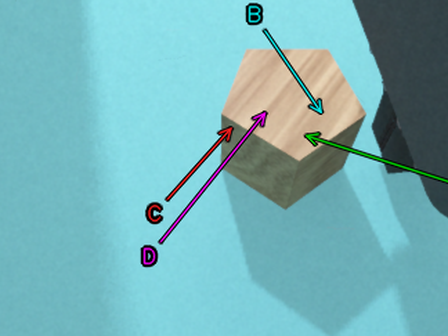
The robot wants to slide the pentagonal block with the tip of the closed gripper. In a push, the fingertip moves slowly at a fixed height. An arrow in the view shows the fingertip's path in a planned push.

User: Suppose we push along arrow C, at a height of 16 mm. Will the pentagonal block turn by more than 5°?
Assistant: Yes.
